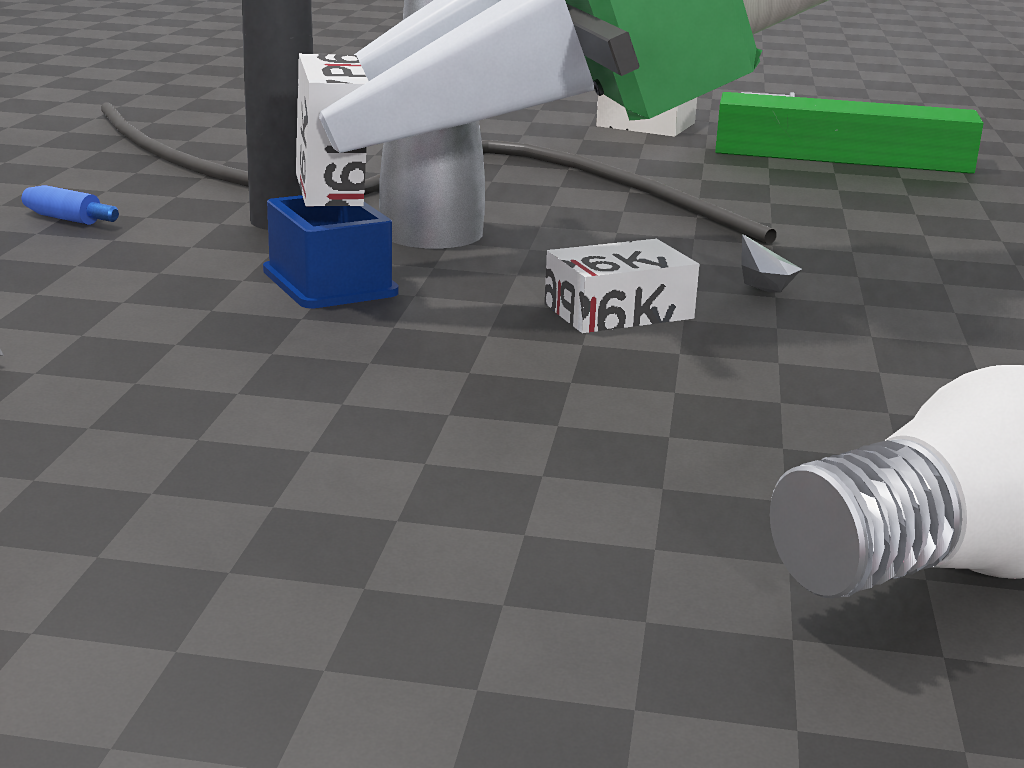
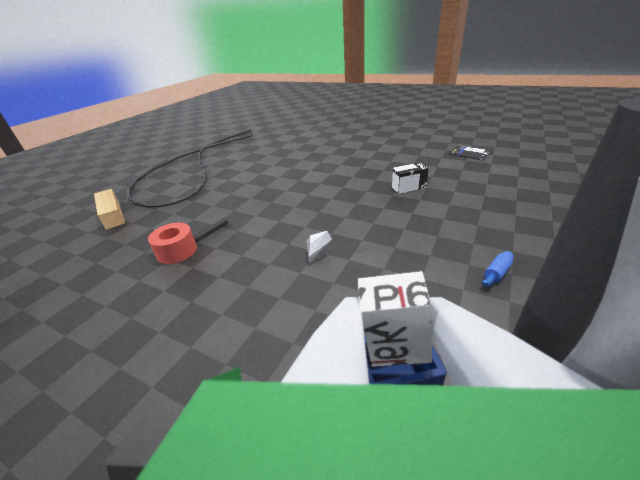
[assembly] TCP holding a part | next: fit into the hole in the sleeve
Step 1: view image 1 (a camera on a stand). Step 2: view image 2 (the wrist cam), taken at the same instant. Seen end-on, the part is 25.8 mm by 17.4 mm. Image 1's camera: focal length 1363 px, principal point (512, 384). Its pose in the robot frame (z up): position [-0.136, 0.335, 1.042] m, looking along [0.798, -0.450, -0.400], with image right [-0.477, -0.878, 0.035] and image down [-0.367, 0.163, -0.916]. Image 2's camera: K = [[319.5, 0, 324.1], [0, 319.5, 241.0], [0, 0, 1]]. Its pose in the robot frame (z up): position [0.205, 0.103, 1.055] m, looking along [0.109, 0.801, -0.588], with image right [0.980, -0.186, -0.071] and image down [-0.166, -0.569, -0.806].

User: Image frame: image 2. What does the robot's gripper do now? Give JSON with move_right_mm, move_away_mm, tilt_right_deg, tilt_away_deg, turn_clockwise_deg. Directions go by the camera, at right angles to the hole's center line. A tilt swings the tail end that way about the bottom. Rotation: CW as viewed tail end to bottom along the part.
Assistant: {"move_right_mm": -0.2, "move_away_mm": 0.3, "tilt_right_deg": 7, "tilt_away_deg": 4, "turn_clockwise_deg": -14}
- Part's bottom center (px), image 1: (329, 189)
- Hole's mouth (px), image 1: (328, 209)
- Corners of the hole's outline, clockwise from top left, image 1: (279, 200), (342, 193), (379, 218), (313, 226)
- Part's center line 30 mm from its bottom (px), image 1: (332, 94)
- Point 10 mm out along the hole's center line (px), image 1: (327, 177)
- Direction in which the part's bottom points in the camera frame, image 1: [-0.10, 0.85, 0.51]
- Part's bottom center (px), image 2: (398, 347)
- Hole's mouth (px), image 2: (397, 355)
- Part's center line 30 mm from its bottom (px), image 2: (393, 304)
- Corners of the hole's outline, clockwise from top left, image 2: (361, 342), (418, 331), (437, 368), (374, 382)
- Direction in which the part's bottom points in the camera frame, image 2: [0.21, 0.77, 0.60]
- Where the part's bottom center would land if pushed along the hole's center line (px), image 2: (397, 355)
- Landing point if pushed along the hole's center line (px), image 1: (329, 209)
